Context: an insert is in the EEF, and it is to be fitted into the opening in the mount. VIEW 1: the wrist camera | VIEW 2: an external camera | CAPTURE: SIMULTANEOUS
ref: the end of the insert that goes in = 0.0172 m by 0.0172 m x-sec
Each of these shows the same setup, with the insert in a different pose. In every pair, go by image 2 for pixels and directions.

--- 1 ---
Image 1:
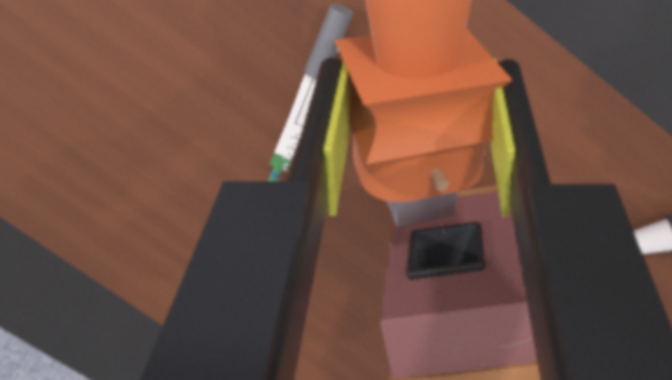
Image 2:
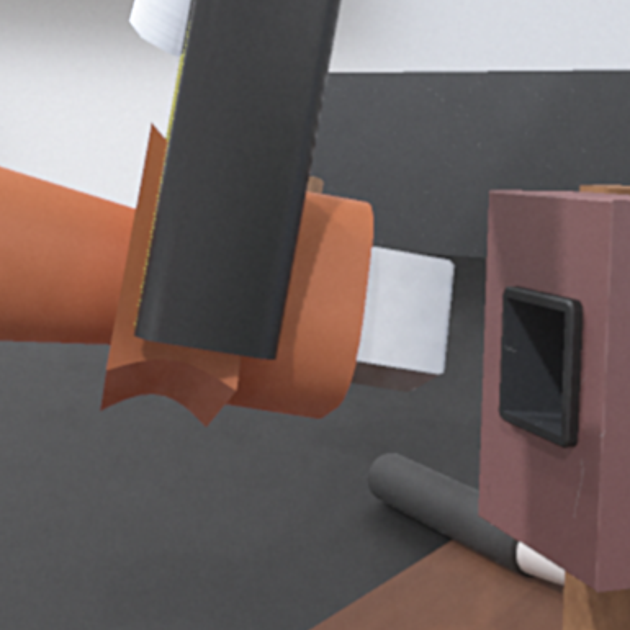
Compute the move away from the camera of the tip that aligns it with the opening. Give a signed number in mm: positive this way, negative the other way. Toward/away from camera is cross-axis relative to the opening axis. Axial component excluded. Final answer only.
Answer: 5.8

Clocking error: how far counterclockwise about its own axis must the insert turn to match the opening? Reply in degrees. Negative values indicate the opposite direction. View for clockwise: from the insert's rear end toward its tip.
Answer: -19

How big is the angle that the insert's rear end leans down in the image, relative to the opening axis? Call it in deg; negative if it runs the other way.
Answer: -11

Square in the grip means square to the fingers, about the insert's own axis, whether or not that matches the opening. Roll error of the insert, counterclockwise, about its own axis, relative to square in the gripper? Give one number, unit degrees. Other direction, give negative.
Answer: 18

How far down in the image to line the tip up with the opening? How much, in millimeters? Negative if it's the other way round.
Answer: 5.9
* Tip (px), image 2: (433, 329)
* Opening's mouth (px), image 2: (532, 363)

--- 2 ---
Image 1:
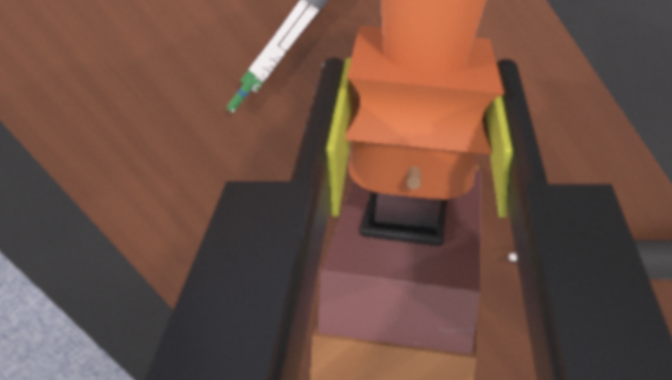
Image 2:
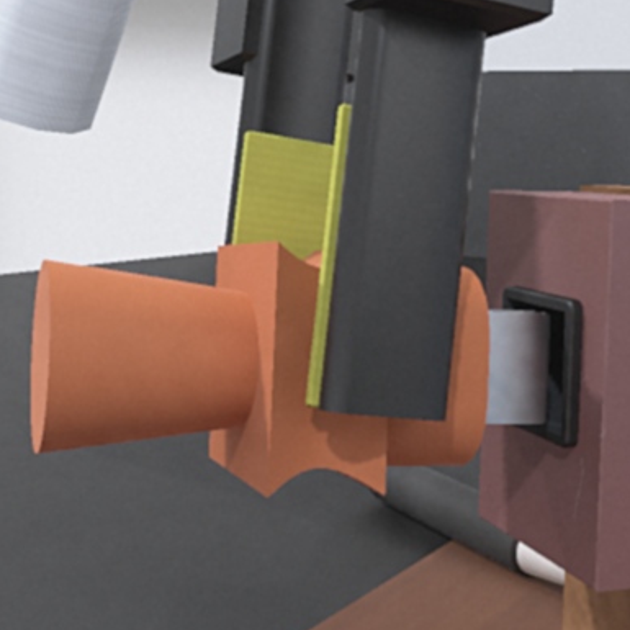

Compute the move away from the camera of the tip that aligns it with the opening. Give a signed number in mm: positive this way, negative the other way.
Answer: -0.1

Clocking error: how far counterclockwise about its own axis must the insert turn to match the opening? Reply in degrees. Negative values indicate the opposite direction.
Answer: -5

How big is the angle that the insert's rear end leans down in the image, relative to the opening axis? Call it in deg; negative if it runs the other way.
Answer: -3

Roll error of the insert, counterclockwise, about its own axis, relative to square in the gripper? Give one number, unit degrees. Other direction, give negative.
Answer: 0

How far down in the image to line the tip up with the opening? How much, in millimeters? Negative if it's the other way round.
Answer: 0.0
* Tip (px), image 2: (524, 364)
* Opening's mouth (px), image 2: (532, 363)

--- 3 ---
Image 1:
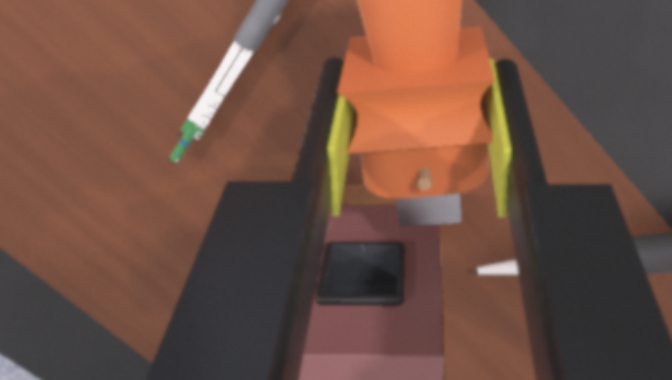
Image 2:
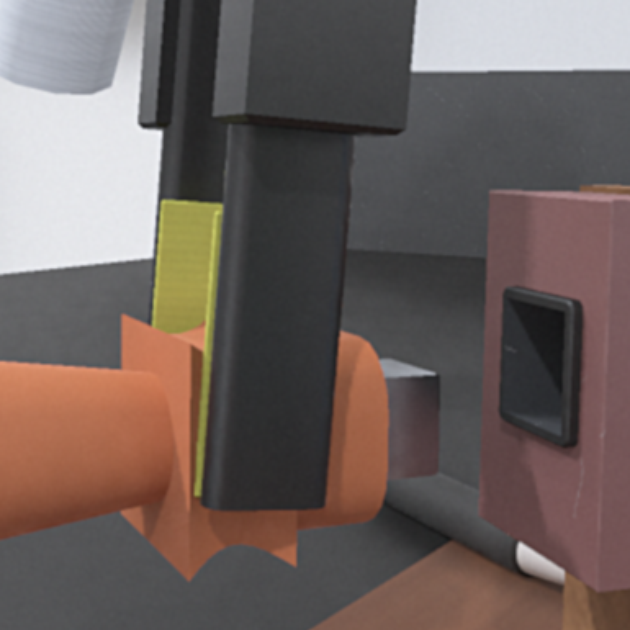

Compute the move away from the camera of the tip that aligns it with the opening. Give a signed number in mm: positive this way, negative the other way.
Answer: -20.7

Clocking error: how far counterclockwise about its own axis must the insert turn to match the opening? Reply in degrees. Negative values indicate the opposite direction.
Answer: -1

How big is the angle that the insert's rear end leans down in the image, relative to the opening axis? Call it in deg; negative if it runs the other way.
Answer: 1

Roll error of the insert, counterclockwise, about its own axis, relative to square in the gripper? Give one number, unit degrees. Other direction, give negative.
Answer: 1

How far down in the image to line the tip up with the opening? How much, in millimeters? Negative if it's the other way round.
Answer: -7.6
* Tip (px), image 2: (416, 414)
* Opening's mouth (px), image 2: (532, 363)
